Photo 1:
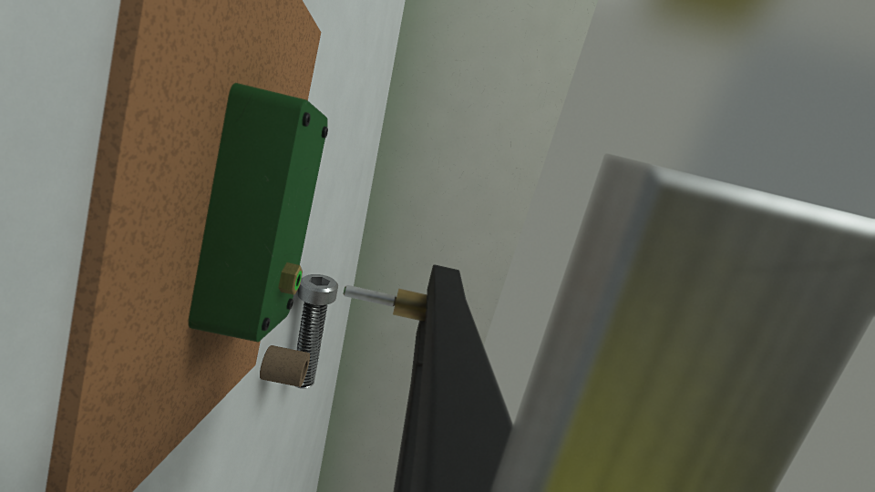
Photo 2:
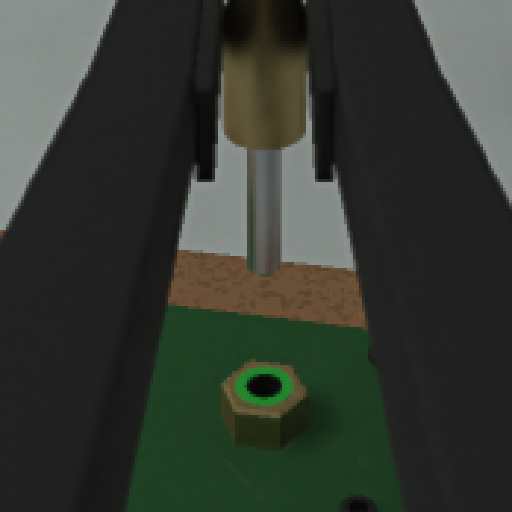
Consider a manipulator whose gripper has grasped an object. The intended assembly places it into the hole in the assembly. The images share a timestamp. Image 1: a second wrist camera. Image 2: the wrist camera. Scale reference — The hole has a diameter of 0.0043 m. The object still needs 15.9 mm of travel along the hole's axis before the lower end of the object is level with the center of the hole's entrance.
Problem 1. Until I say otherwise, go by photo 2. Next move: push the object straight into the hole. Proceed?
Yes. It's lined up and straight, so guide it straight in.

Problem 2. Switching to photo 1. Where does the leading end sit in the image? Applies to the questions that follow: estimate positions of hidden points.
[344, 290]

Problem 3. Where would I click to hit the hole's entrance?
[298, 280]

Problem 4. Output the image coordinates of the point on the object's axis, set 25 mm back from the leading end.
[415, 305]

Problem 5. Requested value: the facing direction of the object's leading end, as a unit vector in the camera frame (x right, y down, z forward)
[-0.97, -0.22, -0.06]

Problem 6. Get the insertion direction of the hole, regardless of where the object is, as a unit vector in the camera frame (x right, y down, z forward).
[-0.97, -0.22, -0.07]

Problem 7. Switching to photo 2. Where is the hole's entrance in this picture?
[264, 386]

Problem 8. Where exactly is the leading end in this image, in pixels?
[264, 269]

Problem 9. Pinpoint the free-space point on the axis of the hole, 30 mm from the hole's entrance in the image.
[264, 159]

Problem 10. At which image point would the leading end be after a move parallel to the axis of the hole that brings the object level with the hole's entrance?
[264, 386]

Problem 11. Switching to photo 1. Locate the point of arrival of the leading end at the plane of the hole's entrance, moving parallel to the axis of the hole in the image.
[298, 280]
